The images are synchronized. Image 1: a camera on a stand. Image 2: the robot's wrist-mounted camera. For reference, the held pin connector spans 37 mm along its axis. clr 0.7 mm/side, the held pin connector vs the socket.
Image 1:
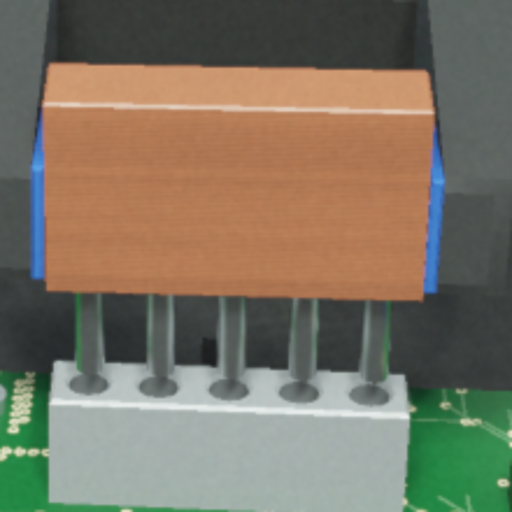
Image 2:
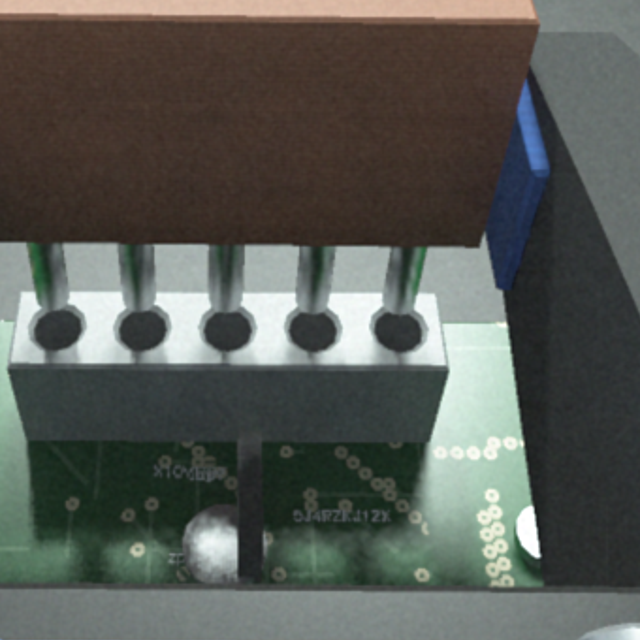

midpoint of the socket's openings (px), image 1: [228, 386]
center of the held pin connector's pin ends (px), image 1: [231, 371]
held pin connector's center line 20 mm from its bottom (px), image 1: [234, 221]
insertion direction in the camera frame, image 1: [0.00, 0.91, 0.41]
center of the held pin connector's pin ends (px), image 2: [225, 298]
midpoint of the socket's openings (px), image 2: [227, 327]
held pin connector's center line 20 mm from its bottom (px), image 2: [228, 147]
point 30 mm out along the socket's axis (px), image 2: [227, 102]
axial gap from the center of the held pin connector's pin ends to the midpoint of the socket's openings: 2.9 mm
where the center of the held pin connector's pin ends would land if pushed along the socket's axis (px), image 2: [225, 316]
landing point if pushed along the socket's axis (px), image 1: [230, 392]

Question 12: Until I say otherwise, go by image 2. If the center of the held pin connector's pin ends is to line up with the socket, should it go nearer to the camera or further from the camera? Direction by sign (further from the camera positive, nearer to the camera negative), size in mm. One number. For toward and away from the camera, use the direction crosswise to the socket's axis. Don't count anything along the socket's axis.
-1.2

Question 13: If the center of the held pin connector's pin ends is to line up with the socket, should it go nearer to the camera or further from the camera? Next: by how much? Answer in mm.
1.2 mm nearer

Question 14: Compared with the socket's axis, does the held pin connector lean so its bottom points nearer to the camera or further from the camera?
nearer

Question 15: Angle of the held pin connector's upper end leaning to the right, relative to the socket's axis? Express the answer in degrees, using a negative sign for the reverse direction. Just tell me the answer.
+1
